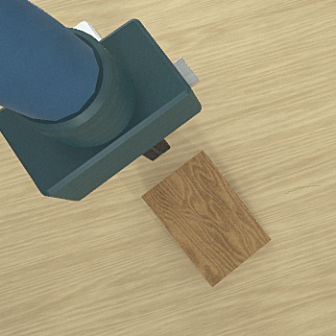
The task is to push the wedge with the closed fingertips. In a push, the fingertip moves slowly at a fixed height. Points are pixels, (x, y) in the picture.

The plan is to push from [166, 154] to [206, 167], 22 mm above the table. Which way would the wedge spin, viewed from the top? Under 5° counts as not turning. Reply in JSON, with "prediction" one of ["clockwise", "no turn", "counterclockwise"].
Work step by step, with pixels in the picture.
In the picture, it goes mostly right.
The center of mass is at [199, 207].
The push's line passes above the center of mass.
Pushing right, above the center of mass, turns it clockwise.
Answer: {"prediction": "clockwise"}
